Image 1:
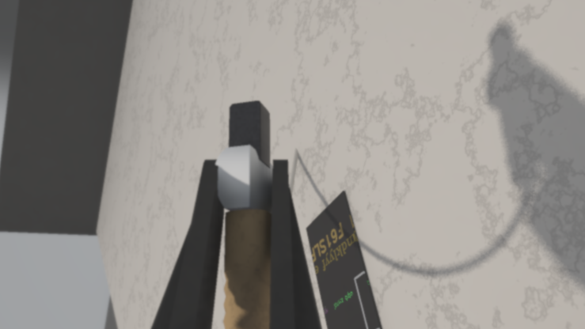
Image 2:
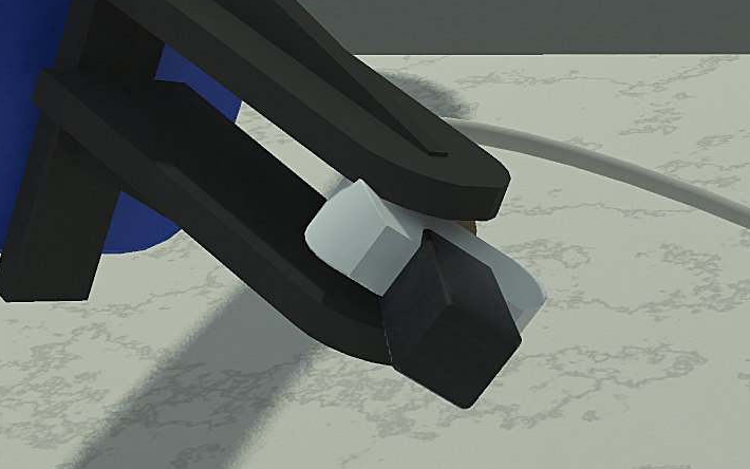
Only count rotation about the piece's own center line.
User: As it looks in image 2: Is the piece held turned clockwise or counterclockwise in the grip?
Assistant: Clockwise
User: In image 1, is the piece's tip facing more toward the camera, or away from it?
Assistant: Away
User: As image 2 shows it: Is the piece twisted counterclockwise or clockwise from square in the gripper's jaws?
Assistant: Clockwise
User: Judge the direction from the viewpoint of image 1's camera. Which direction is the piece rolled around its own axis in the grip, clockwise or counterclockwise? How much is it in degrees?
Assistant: Counterclockwise, 16.9°
